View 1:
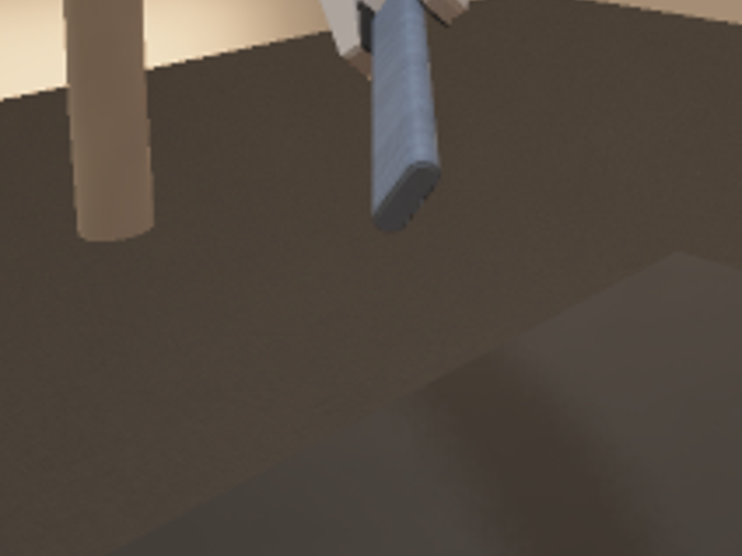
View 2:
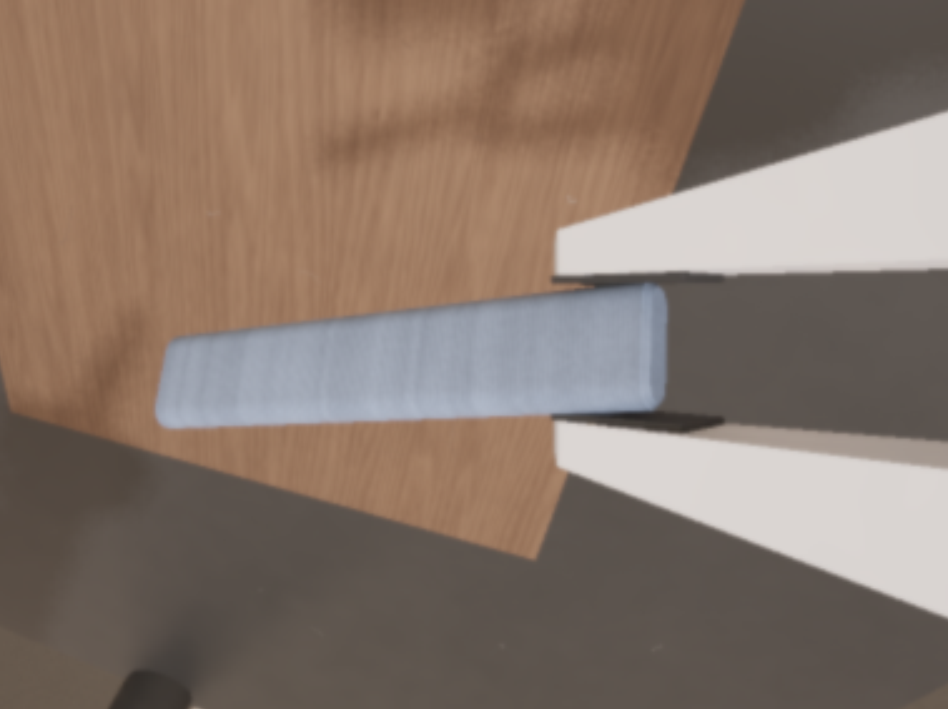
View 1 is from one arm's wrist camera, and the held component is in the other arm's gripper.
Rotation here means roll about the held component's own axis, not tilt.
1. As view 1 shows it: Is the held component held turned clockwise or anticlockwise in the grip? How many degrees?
Anticlockwise, 16°

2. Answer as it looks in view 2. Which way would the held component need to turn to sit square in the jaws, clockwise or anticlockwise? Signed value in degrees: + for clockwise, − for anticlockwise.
-16

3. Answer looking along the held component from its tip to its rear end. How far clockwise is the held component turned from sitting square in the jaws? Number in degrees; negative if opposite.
-16
